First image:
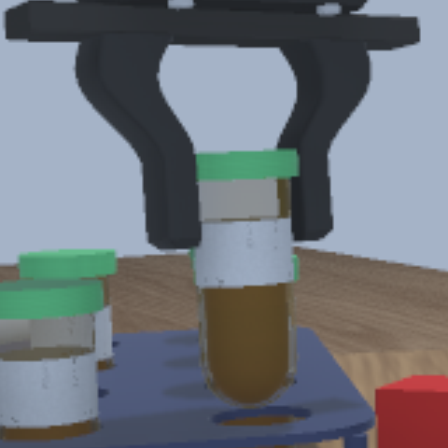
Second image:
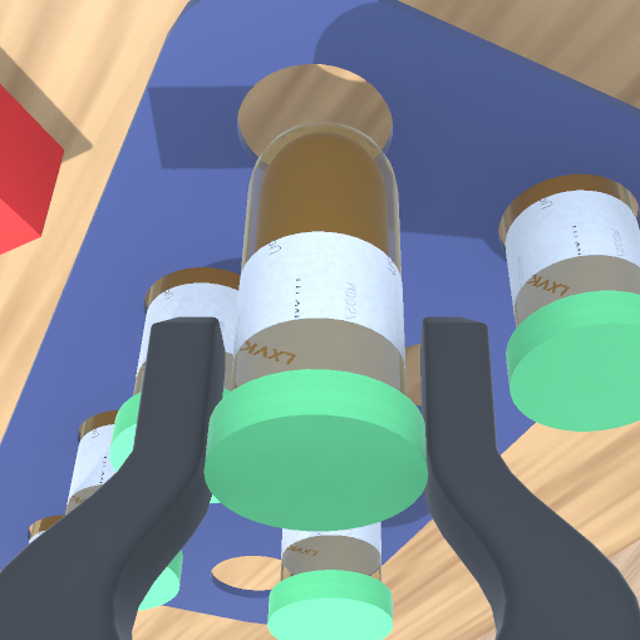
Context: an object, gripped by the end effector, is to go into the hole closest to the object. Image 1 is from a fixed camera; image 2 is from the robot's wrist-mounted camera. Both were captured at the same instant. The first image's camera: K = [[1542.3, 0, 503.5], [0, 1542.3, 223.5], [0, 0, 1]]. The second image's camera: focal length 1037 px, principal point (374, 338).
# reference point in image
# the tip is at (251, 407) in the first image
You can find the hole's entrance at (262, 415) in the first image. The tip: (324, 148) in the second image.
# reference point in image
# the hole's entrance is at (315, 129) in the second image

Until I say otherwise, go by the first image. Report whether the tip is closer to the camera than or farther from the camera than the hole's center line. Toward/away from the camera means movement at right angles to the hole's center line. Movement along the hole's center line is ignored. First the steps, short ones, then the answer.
The first image: tip at (251, 407), hole at (262, 415)
The second image: tip at (324, 148), hole at (315, 129)
Let g be the gap along the axis, d the offset away from the first image's camera, and s the offset to the right in the first image
s ≈ -2.0 mm
In the first image it looks 2.0 mm out along the axis: 0.98 g + 0.18 d = 2.0
In the second image it looks 2.5 mm out along the axis: 0.63 g + 0.7 d - 0.34 s = 2.5
Solving: g = 1.9 mm, d = 0.9 mm
So: farther
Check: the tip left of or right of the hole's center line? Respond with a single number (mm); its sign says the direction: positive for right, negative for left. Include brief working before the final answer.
Tip at (251, 407), hole at (262, 415)
Gap along the axis ≈ 1.8 mm
Pushed straight in, it lands at (252, 415)
Its miss has a component of 10.0 px left
Scale that way ≈ 4.87 px/mm
Offset = 10.0 / 4.87 = 2.1 mm
So: -2.1
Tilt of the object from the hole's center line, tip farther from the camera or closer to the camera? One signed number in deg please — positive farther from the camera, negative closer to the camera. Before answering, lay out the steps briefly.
If it were straight, the object would be seen about 80° from end-on
It's seen about 81° from end-on
Its rear end leans 81 - 80 = 1° farther from the camera, so its tip points closer to the camera
So: -1
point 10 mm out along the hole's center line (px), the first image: (260, 368)
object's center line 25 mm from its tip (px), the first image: (245, 287)
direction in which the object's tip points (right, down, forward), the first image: [0.04, 1.00, 0.05]
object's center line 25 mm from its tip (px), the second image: (321, 282)
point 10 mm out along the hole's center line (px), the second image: (313, 177)
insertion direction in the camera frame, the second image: [-0.01, -0.77, 0.64]
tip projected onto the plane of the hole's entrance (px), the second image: (324, 140)
